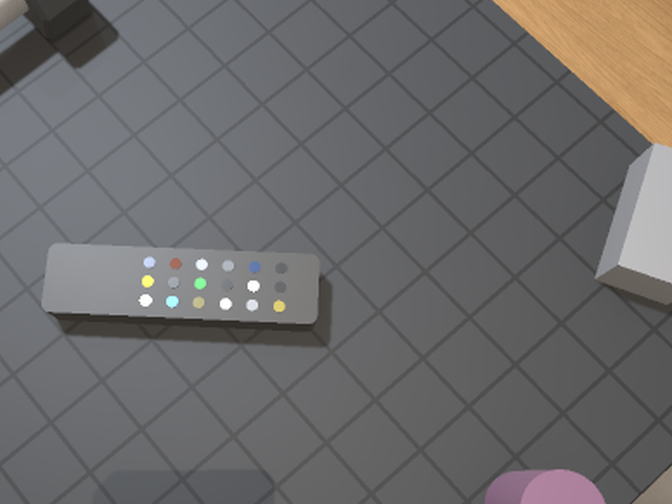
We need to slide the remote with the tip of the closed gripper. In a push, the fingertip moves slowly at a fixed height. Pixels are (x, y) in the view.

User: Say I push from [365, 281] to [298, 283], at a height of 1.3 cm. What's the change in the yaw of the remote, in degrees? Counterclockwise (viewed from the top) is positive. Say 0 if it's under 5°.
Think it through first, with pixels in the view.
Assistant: In the view, it goes mostly left.
The center of mass is at [183, 287].
The push's line passes through the center of mass.
Pushing left, through the center of mass, slides it with almost no turn.
Answer: 0
